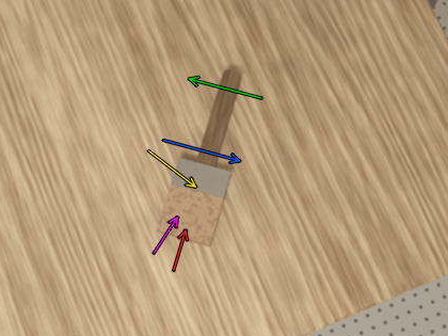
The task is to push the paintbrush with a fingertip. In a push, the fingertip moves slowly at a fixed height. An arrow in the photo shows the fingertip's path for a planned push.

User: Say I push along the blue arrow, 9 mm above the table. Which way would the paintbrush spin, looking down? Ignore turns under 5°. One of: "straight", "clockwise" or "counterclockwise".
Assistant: clockwise
